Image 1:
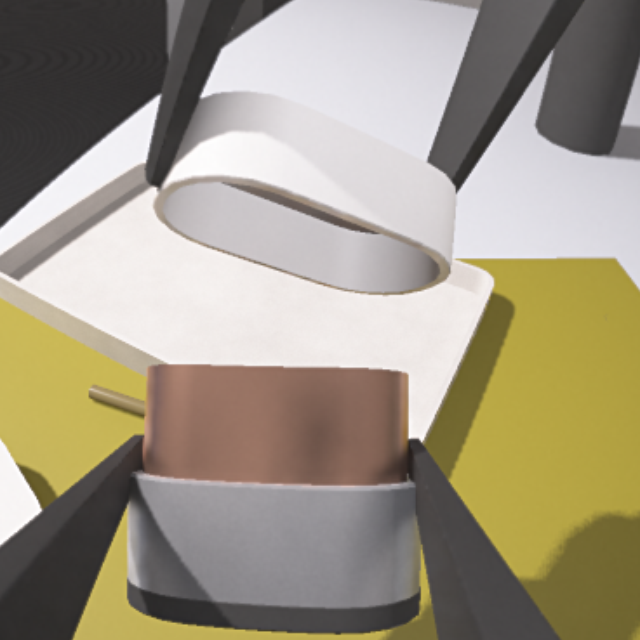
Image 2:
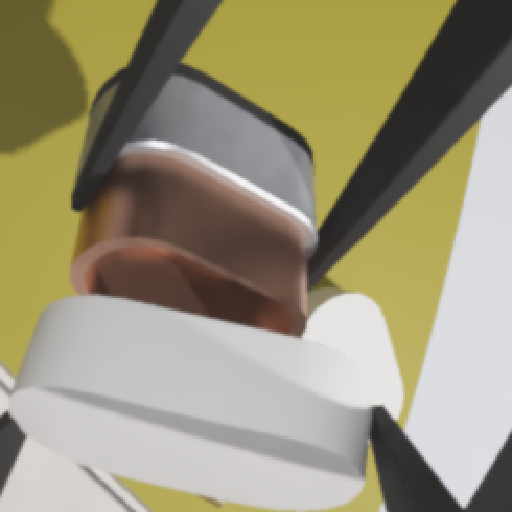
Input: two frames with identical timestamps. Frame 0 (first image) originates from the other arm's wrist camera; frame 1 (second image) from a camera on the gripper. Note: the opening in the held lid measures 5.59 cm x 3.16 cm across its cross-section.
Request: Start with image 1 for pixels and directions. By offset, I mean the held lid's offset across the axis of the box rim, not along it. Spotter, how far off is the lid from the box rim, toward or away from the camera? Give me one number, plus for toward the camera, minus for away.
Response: +15 mm
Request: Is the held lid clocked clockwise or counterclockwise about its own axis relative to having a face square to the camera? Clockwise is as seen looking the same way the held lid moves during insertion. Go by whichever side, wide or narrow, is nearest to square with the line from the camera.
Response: counterclockwise
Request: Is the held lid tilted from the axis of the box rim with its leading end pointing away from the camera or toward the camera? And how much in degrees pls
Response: 4° toward
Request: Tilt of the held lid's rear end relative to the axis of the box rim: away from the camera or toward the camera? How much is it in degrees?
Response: 4° away
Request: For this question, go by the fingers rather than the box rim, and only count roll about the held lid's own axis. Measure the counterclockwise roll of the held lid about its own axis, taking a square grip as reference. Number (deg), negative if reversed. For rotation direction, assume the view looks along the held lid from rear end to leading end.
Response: -9
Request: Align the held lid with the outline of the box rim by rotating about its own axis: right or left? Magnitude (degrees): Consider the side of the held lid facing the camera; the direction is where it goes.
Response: 32° left
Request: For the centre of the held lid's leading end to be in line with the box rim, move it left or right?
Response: left
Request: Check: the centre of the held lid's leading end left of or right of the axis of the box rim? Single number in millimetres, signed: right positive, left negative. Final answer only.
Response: 5
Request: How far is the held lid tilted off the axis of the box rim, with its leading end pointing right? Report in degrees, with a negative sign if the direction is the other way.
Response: -8
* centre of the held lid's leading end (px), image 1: [305, 245]
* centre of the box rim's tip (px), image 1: [277, 374]
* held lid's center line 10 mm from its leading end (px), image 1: [313, 199]
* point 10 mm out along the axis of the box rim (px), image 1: [278, 326]
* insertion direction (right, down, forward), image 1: [-0.02, 0.97, -0.23]
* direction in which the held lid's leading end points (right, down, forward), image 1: [-0.15, 0.94, -0.31]
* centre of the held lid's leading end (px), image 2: [203, 369]
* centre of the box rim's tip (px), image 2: [192, 305]
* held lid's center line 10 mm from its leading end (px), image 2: [191, 420]
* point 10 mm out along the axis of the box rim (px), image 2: [189, 346]
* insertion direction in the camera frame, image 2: [0.04, -0.78, 0.62]
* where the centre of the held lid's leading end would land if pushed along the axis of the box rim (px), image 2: [210, 262]
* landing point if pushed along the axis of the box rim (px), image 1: [302, 366]
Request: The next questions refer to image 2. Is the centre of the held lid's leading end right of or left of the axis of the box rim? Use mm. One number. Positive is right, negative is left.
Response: 3
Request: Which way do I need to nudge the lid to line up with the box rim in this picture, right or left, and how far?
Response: Left, 3 mm
